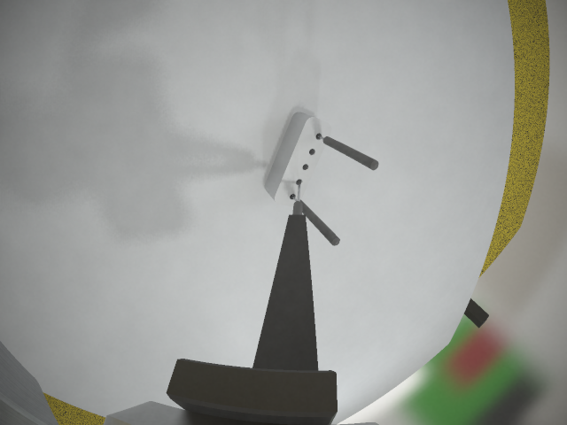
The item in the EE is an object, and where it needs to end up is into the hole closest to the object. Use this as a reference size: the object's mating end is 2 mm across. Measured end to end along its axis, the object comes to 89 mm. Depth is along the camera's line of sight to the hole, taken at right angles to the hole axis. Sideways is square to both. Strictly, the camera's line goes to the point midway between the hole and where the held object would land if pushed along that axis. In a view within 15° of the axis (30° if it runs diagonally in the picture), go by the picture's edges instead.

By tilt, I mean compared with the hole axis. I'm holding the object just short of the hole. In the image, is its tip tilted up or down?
Up
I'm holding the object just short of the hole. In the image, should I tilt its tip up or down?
Down
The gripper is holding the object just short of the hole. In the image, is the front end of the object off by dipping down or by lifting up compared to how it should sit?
up
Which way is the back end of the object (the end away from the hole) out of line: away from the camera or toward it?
Toward it
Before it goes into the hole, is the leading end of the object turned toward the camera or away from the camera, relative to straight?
away
